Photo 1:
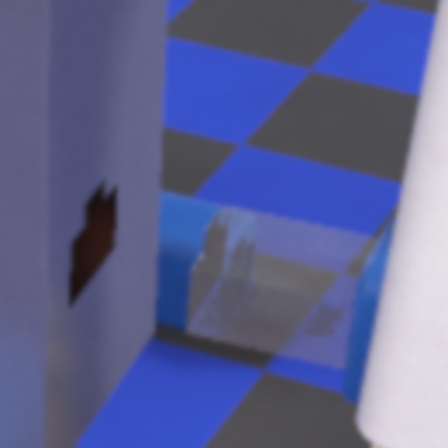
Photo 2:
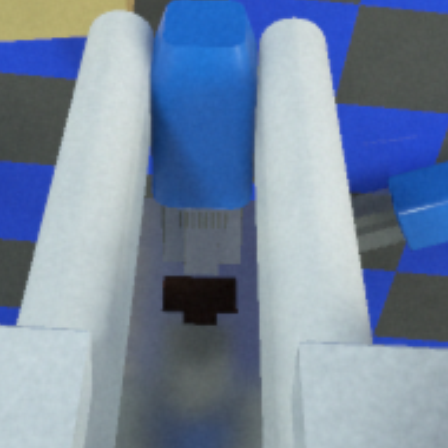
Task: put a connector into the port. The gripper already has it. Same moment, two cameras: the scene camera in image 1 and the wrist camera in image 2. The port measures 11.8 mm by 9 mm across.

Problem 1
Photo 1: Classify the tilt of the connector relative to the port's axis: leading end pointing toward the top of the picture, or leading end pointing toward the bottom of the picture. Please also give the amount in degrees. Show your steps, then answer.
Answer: Leading end at x=207, y=270
10 mm back along its center line: x=313, y=294
If it were straight, that would be at x=313, y=293
The difference has a component of 1.0 px toward the bottom of the picture
At about 11.38 px/mm, that's 1.0 / 11.38 = 0.1 mm
Its back end leans asin(0.1 / 10) = 1° that way, so its leading end points toward the top of the picture
Answer: up, 1°
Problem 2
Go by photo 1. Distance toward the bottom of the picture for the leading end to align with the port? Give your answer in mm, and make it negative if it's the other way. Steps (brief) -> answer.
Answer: Leading end at x=207, y=270, port at x=93, y=245
Gap along the axis ≈ 11.1 mm
Pushed straight in, it lands at x=93, y=246
Its miss has a component of 0.9 px toward the bottom of the picture
Scale that way ≈ 11.07 px/mm
Offset = 0.9 / 11.07 = 0.1 mm
Answer: -0.1
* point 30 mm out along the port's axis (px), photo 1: x=409, y=312
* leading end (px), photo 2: x=202, y=246
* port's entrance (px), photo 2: x=199, y=294
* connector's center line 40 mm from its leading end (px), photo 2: x=204, y=33
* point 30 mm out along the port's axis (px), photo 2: x=206, y=158
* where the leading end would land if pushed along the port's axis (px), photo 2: x=199, y=293
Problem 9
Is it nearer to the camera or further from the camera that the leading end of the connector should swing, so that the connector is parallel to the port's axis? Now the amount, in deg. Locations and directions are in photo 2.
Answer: further, 1°
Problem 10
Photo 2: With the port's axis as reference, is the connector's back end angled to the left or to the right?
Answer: left
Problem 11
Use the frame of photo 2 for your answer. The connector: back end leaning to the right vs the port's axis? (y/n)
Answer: no
